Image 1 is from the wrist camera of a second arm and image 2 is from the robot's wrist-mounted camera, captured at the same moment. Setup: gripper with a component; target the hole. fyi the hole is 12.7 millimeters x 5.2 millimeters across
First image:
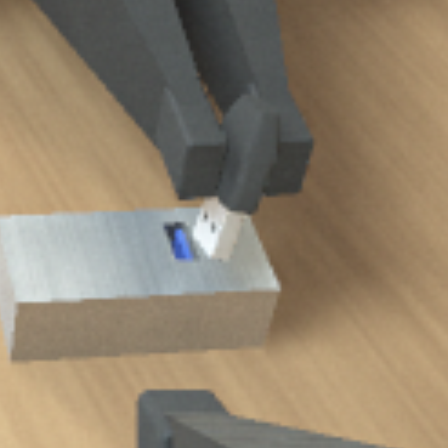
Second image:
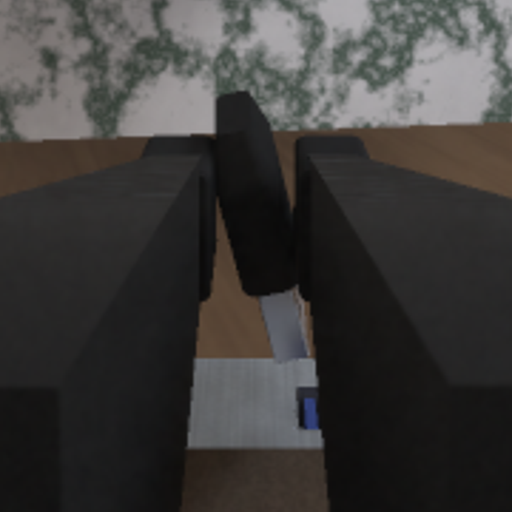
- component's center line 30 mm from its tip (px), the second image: (237, 133)
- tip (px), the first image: (210, 247)
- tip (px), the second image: (290, 333)
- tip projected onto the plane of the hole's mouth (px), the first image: (205, 269)
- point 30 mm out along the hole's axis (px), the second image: (320, 169)
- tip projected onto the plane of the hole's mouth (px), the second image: (289, 378)
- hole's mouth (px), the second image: (318, 407)
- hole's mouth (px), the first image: (180, 241)
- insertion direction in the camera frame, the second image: [0.00, 0.99, 0.15]
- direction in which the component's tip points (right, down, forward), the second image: [0.22, 0.89, 0.41]

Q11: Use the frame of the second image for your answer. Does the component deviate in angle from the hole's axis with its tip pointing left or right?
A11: right

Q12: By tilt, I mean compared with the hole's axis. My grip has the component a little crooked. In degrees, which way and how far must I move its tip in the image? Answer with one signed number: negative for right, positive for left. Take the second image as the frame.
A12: 12.2°
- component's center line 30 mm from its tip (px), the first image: (256, 117)
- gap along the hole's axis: 6.2 mm

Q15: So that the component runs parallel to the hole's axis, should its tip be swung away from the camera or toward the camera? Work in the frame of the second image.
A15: toward

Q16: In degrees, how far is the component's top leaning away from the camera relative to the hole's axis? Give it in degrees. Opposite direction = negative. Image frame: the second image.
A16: -16.5
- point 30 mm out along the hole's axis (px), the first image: (204, 132)

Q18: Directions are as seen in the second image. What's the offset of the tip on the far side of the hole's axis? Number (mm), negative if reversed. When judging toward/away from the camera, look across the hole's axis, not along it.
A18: 9.1

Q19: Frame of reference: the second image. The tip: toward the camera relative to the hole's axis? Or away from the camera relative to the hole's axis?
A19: away
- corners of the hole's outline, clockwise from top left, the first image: (162, 223), (185, 222), (199, 260), (176, 261)

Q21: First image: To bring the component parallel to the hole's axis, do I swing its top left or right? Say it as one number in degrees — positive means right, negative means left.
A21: -5.8

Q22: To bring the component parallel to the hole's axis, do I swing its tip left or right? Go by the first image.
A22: right

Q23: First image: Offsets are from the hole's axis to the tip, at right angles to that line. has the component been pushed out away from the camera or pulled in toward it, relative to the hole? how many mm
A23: pulled in toward the camera, 7.3 mm

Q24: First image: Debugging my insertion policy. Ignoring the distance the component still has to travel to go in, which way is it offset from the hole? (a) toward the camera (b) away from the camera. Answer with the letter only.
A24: a
